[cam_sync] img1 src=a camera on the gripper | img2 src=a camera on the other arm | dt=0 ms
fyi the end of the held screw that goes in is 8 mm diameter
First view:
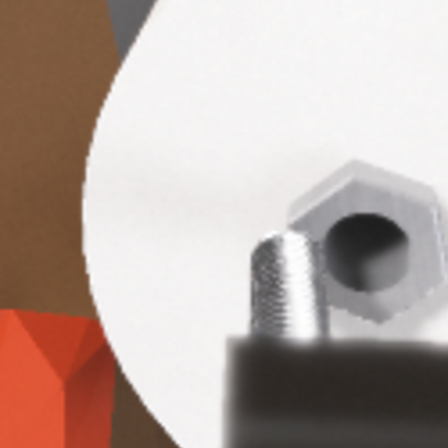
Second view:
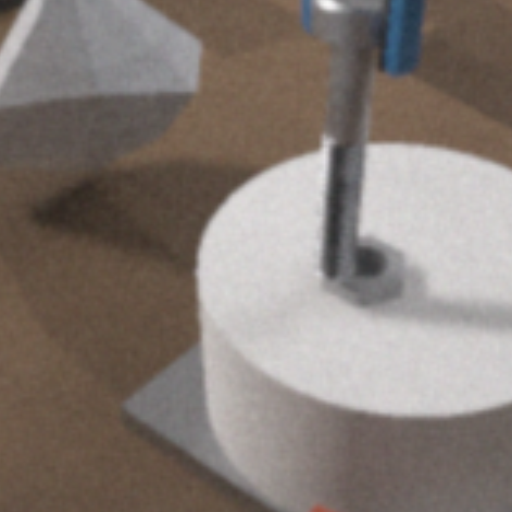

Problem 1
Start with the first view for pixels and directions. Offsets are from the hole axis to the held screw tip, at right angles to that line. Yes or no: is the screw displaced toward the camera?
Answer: No
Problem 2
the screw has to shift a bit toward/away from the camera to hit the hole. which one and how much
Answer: toward, 1.0 mm
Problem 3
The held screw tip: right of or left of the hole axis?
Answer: Left
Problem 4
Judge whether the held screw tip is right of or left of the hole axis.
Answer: Left
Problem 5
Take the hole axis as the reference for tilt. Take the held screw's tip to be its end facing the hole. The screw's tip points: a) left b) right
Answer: a
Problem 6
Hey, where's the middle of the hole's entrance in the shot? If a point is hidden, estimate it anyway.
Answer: (367, 252)
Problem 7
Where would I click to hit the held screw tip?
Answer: (286, 260)
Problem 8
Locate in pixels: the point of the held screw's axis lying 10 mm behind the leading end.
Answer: (288, 309)
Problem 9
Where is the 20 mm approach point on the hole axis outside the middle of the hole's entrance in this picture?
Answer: (359, 362)
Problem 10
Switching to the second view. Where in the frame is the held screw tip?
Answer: (334, 270)
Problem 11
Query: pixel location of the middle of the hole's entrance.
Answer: (364, 261)
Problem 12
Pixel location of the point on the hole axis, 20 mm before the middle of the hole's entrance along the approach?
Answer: (369, 178)
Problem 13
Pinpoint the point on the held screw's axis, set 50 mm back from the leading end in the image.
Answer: (356, 23)
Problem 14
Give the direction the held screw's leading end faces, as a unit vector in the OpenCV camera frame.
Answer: [-0.05, 0.80, 0.60]
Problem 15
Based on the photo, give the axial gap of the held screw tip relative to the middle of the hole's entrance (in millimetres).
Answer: 2.3 mm
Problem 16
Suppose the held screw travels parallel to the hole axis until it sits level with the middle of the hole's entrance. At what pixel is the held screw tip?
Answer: (333, 280)
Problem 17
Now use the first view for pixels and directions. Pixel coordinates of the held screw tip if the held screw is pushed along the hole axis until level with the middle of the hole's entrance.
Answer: (288, 249)
